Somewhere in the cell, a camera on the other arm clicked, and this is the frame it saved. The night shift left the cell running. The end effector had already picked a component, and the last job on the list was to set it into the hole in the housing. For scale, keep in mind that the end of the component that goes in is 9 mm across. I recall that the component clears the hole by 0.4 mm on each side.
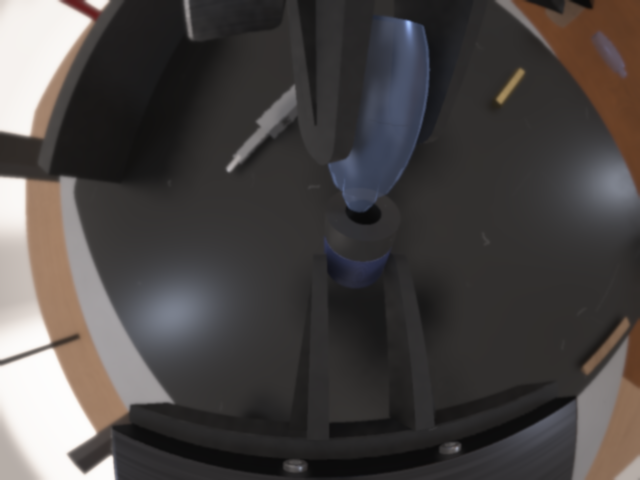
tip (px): (358, 204)
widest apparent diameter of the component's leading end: 22 px
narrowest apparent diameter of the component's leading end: 14 px
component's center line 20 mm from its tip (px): (369, 136)
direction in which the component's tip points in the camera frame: [-0.03, 0.67, 0.74]
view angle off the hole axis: 47°
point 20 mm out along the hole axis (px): (374, 146)
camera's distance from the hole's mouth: 6.8 cm
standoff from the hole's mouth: 1.7 mm
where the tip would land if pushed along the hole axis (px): (357, 209)
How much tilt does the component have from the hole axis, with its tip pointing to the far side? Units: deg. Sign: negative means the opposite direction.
-2
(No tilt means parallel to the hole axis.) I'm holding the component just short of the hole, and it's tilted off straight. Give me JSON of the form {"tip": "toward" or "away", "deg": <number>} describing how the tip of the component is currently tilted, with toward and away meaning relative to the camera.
{"tip": "toward", "deg": 2}
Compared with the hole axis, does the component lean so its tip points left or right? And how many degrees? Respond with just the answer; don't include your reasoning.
1° left
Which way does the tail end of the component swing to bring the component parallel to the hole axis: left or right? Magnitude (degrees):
1° left
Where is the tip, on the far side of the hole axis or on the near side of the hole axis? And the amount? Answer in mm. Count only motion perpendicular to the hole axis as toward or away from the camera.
0.5 mm to the far side
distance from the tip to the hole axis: 1.9 mm
